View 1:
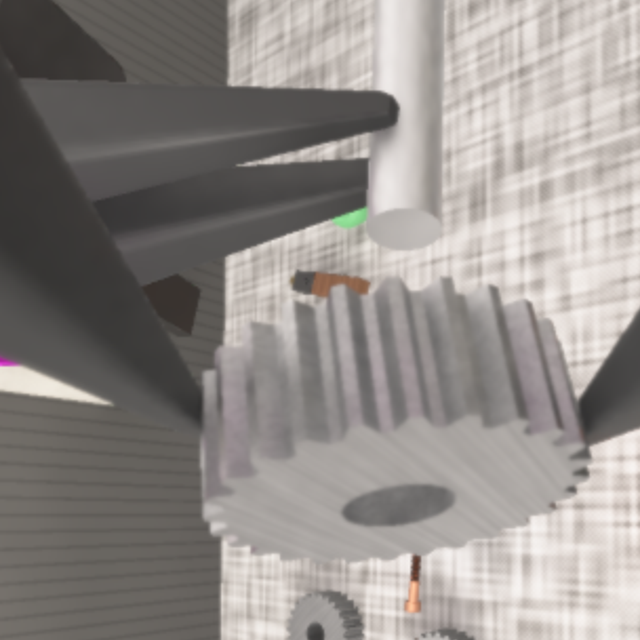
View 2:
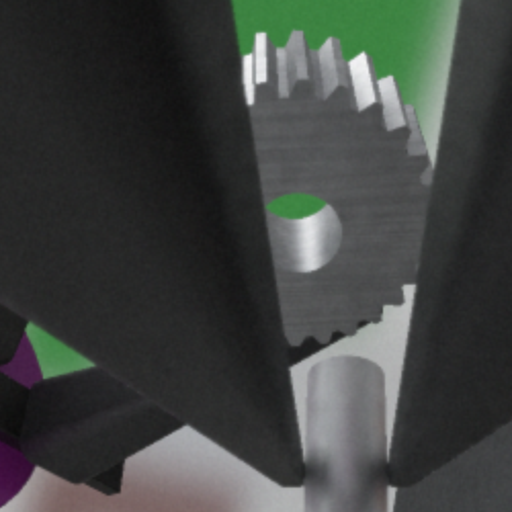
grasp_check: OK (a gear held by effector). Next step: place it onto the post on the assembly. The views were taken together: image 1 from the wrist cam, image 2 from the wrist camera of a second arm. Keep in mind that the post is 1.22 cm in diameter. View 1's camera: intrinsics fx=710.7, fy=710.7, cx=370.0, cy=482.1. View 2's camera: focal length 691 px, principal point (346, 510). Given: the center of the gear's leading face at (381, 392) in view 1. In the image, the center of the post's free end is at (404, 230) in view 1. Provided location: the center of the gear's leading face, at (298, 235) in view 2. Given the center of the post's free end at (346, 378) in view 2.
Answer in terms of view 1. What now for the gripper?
Tilt the gear's rear end 9° left and 10° away from the camera, pivoting on its leading end. Move the gear 2.7 mm right and 8.0 mm away from the camera. Then slide it straight on.
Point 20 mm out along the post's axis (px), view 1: (401, 346)
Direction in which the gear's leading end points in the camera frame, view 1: [-0.12, -0.92, 0.38]
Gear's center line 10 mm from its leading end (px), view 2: (296, 203)
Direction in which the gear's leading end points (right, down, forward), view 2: [0.08, 0.81, -0.58]
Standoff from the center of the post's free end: 30.6 mm
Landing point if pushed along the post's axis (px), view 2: (293, 382)
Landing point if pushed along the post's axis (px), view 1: (387, 200)
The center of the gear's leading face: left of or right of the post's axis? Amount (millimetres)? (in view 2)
8.3 mm left
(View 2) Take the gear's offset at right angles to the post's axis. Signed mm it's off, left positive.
8.3 mm
